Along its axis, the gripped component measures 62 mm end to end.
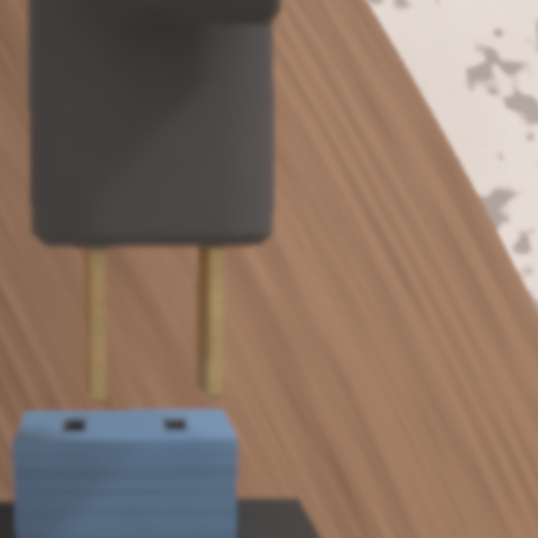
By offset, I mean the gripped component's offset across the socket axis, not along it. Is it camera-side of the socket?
Yes.

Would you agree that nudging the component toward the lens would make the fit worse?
Yes

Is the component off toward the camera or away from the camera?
toward the camera

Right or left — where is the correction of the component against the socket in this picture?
Left
